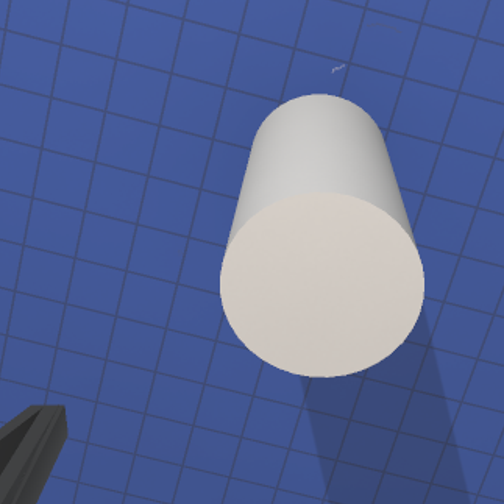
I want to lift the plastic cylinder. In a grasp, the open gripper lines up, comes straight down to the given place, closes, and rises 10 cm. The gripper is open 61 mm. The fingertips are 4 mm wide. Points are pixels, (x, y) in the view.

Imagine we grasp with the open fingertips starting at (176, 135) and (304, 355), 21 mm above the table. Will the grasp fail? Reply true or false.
true
